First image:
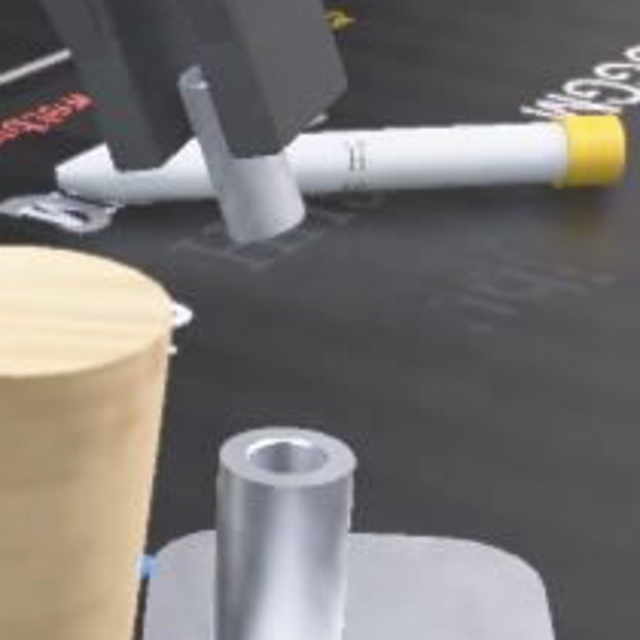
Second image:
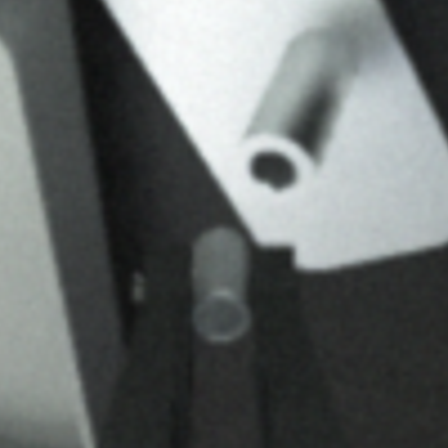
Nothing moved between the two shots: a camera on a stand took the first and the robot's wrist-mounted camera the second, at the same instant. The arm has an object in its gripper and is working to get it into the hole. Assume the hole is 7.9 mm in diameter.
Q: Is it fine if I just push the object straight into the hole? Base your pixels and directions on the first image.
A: Not yet. Swing the object's tail end 20.8 degrees to the right, pivoting on its leading end. Shift the object 3 mm to the right and 6 mm away from the viewer. Then push it straight in.
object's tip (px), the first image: (268, 223)
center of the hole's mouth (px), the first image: (287, 456)
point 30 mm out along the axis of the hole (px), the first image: (304, 178)
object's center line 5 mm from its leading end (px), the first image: (251, 176)
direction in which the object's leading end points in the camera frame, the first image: [0.34, 0.83, 0.45]
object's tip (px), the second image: (221, 252)
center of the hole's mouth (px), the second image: (273, 170)
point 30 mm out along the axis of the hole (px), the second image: (216, 298)
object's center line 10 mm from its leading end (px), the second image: (221, 291)
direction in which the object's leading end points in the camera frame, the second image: [0.00, -0.57, 0.82]
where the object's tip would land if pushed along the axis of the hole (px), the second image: (274, 136)
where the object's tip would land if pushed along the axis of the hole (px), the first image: (253, 480)
